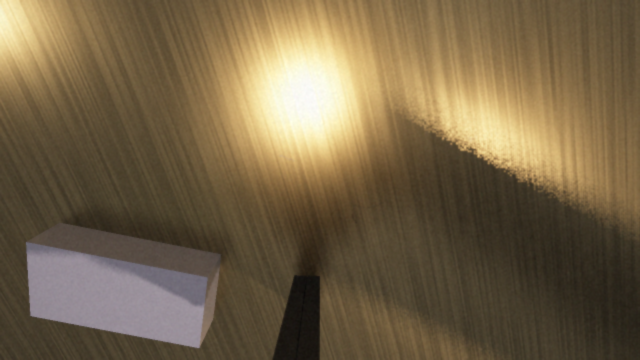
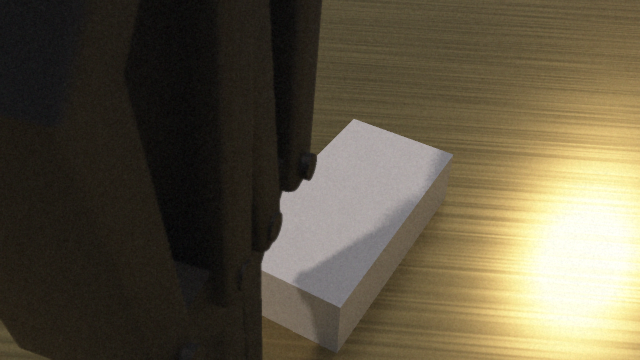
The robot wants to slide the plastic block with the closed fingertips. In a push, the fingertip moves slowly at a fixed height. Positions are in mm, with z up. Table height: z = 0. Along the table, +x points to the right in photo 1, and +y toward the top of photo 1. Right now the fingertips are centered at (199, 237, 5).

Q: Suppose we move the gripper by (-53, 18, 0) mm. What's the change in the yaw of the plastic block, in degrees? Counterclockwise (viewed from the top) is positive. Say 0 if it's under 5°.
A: 17

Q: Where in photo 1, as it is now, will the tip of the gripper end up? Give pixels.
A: (174, 253)

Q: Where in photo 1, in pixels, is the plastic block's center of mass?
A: (128, 284)

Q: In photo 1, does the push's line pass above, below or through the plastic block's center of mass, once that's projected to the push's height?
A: Above it

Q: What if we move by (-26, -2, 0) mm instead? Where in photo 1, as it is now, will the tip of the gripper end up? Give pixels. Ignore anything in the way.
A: (244, 298)
